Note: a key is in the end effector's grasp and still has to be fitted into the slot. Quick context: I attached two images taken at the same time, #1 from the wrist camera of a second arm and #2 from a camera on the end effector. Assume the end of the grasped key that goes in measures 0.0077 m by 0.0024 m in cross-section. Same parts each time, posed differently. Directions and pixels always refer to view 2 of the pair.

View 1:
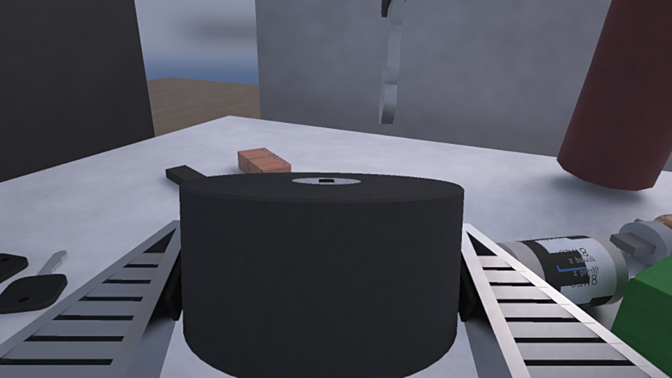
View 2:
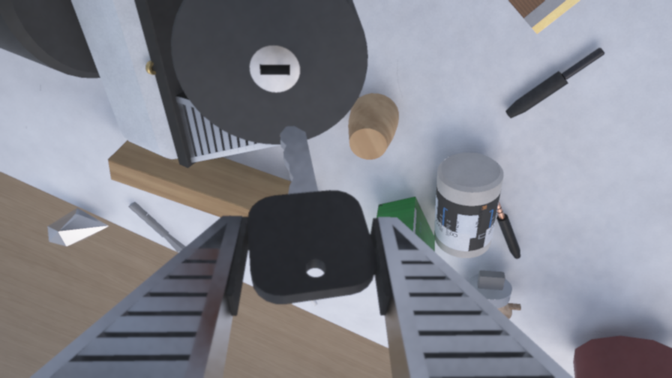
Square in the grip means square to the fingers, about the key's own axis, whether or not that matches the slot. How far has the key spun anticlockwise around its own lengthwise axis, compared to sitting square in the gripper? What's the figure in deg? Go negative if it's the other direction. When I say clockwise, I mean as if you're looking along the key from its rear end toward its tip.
-1

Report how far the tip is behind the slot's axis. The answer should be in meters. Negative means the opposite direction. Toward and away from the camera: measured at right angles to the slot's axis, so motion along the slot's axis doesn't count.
0.0119

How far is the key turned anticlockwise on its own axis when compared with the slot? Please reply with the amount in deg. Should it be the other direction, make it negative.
0

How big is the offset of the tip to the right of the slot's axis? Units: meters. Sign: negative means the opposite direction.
0.0046

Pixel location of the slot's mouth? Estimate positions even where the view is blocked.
[275, 69]

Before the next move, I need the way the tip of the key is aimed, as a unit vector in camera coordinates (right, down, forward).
[-0.18, -0.72, 0.67]

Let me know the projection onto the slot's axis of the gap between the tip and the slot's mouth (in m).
0.0115 m

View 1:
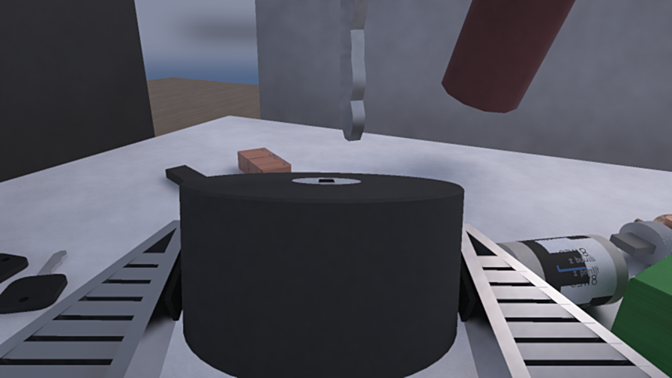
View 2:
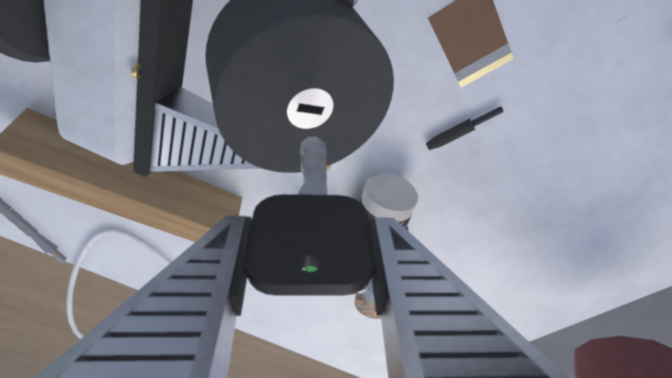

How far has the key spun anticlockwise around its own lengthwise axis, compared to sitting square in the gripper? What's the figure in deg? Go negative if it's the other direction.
0

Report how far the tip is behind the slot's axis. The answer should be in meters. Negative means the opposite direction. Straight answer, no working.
0.0038

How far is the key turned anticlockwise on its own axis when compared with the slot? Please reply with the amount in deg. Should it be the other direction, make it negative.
17

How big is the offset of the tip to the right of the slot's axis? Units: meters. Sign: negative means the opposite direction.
-0.0032

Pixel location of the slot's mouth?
[310, 109]

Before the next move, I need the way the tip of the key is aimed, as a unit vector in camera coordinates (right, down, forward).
[-0.03, -0.65, 0.76]

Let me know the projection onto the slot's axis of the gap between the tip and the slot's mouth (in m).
0.0083 m

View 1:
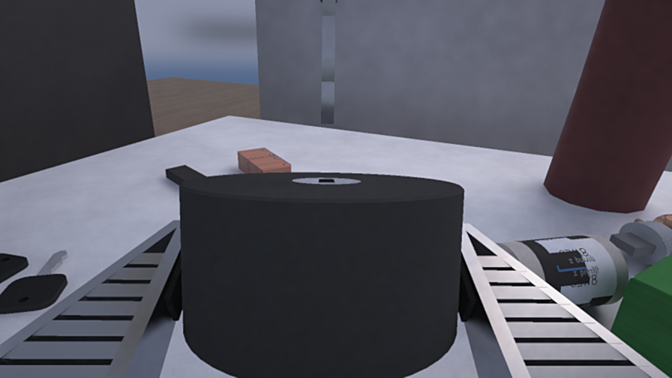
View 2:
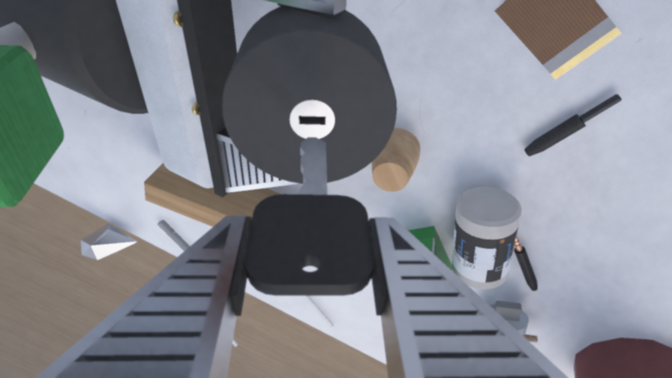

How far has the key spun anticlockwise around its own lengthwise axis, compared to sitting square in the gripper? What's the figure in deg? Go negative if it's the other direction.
0

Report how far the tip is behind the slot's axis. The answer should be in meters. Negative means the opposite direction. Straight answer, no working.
0.0000

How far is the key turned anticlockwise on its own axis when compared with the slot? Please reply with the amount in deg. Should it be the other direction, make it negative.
0

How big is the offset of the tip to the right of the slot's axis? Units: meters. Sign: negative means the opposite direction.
0.0000

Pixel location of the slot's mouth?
[312, 120]

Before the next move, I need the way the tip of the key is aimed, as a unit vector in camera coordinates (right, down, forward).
[-0.03, -0.65, 0.76]

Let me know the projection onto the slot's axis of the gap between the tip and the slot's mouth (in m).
0.0111 m

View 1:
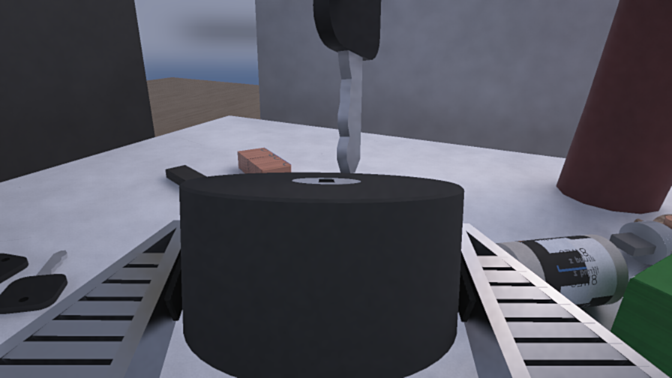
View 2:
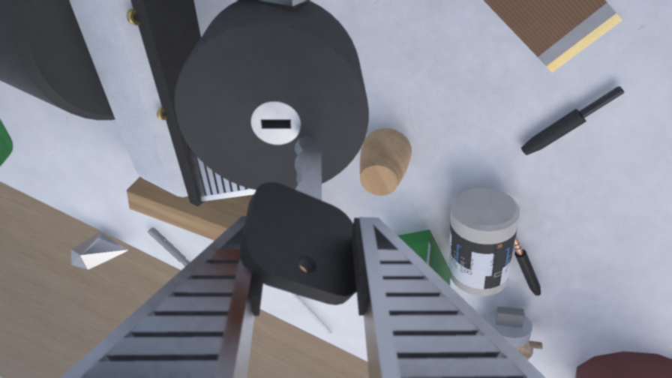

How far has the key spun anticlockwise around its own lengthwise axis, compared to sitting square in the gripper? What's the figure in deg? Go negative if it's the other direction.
-28

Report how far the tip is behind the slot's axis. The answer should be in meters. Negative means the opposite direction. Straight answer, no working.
0.0036

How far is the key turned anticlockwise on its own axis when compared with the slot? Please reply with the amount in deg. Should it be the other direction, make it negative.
-29

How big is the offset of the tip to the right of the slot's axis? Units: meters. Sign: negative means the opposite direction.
0.0091

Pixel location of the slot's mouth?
[276, 123]

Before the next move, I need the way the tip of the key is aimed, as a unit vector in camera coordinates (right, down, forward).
[-0.03, -0.65, 0.76]

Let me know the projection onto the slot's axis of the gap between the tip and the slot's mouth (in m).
0.0011 m
